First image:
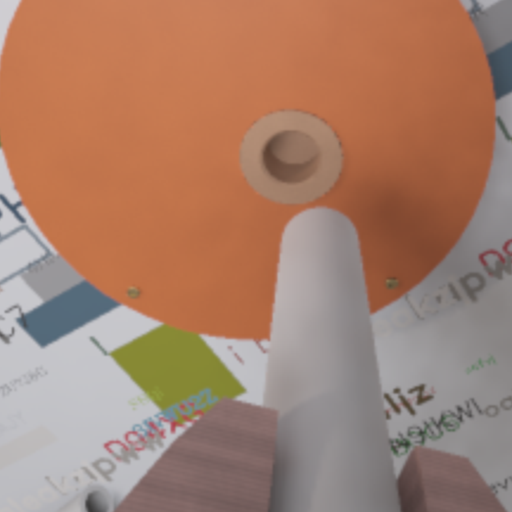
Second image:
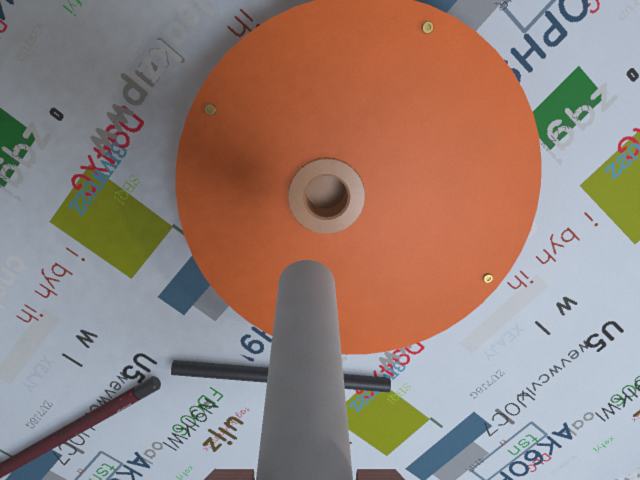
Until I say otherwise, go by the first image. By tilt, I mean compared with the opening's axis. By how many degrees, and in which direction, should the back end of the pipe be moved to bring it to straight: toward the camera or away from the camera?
7.7°, away from the camera
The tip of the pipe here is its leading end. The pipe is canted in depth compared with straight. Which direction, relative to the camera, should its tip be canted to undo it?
Toward the camera
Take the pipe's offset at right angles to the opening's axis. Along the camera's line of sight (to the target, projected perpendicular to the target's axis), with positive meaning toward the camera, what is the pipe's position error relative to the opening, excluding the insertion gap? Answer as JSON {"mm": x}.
{"mm": 10.2}
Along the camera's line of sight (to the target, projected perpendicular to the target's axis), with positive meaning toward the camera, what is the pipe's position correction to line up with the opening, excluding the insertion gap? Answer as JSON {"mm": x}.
{"mm": -10.2}
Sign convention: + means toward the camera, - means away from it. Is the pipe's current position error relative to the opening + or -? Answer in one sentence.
The error is +.
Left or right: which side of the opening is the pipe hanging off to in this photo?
right
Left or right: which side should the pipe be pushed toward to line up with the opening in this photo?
left
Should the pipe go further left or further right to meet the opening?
left
